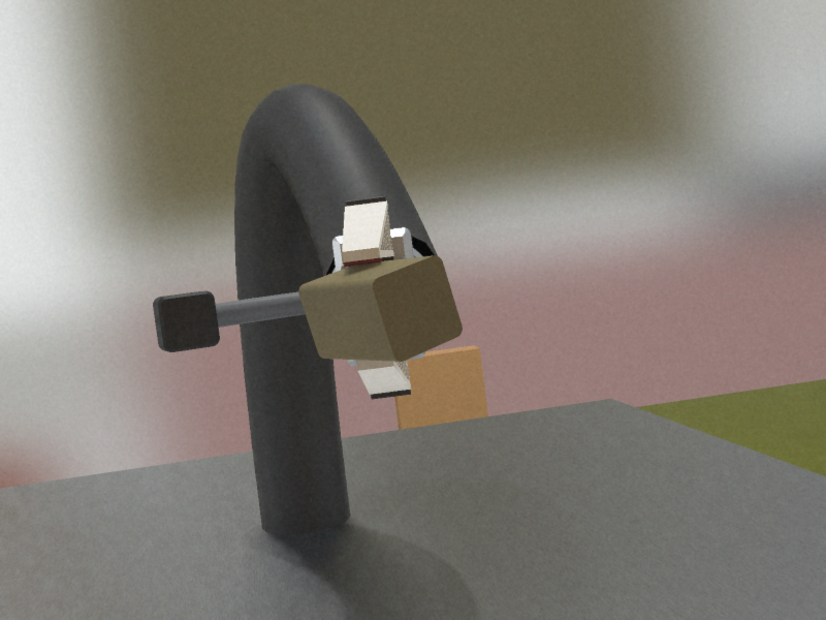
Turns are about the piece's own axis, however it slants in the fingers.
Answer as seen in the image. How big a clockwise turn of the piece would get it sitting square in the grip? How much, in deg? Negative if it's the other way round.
12
